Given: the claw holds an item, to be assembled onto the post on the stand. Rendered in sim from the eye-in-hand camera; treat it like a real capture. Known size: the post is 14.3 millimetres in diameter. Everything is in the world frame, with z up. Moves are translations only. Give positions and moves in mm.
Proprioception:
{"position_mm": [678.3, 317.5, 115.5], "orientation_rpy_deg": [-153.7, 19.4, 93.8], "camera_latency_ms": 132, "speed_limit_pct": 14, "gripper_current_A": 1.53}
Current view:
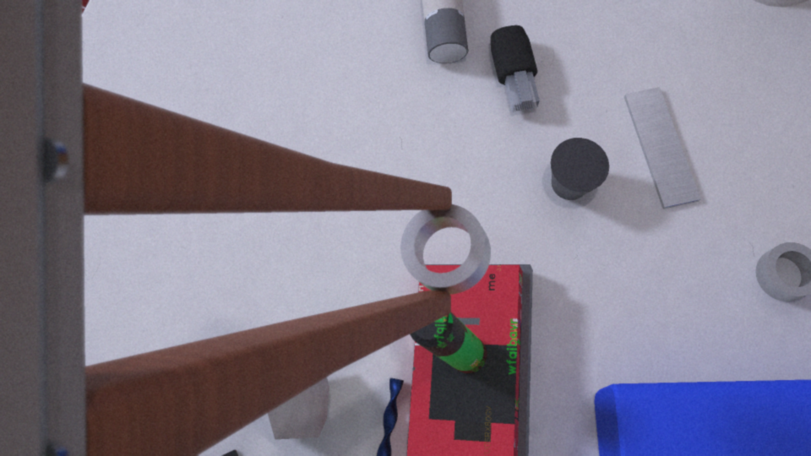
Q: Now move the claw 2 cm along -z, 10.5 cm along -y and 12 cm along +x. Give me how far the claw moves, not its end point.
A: [120.0, -105.0, -20.0]
